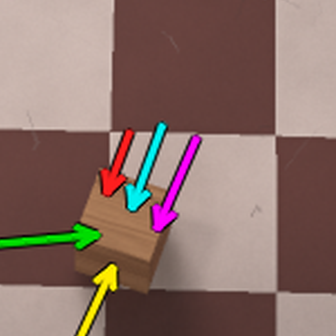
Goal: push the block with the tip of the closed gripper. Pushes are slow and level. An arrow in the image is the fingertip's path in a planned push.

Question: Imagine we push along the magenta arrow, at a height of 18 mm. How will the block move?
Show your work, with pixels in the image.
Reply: The push goes from (196, 138) to (157, 227).
In the image, it goes mostly down.
The center of mass is at (124, 232). Projected to the push's height, it's at (124, 227).
The push's line passes right of the center of mass.
Pushing down, right of the center of mass, turns it clockwise.
Answer: It slides, and turns clockwise by about 55° (seen from above).
